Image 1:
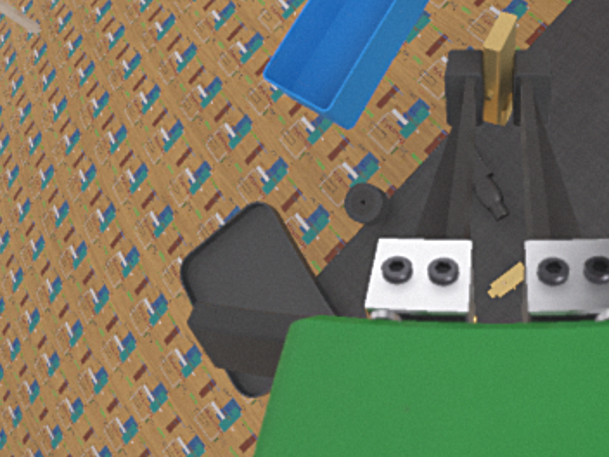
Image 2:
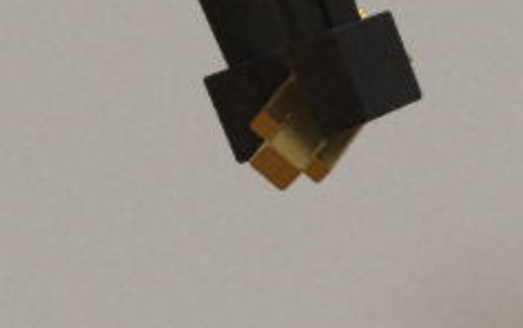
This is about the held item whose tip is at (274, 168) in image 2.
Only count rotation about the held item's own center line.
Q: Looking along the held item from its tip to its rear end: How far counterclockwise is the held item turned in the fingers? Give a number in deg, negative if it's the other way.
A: 20

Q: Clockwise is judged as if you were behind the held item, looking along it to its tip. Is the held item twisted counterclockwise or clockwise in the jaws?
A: Clockwise

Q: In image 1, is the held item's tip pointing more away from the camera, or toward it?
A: Away
